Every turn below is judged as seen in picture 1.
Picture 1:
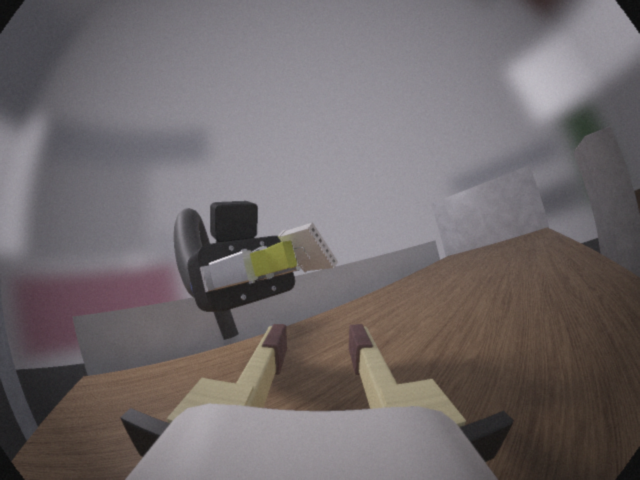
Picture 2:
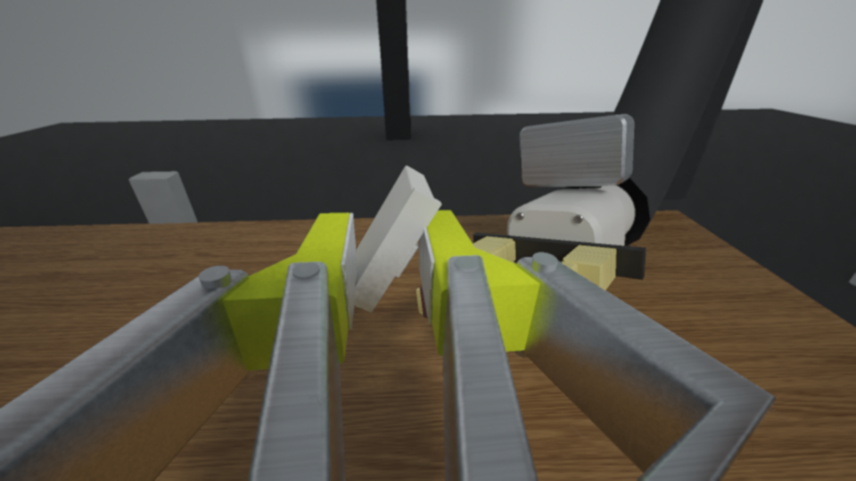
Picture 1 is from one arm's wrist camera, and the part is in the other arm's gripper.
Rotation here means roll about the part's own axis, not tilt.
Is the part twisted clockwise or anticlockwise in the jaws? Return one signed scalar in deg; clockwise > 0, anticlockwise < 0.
-31.0
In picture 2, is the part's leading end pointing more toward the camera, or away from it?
away
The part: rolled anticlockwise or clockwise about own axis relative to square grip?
anticlockwise
